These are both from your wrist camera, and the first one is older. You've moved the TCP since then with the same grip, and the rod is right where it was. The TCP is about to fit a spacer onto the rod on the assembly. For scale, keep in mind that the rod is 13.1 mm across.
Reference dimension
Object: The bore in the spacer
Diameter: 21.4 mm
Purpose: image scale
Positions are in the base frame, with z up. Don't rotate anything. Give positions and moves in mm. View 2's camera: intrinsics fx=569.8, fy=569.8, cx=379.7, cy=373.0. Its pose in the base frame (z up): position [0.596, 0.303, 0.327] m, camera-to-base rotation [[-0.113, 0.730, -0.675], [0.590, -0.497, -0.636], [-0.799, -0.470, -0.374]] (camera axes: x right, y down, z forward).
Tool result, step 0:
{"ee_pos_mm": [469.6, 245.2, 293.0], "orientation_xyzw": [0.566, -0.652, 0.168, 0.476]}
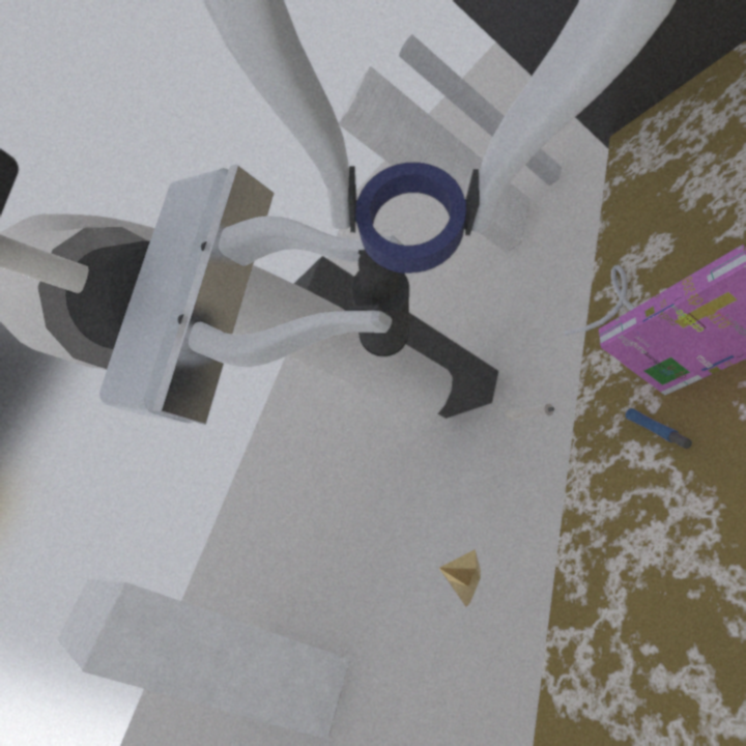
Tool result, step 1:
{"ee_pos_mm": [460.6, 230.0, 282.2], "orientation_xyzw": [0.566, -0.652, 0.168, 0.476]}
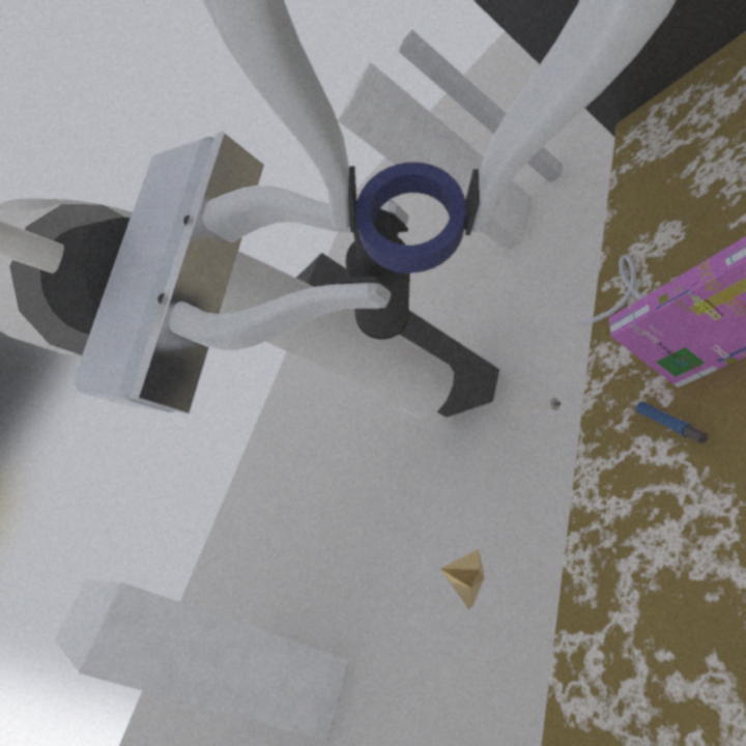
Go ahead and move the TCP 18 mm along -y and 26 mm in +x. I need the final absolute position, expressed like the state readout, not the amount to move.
[486.6, 212.0, 282.2]
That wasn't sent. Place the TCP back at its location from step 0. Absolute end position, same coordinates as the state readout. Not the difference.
[469.6, 245.2, 293.0]
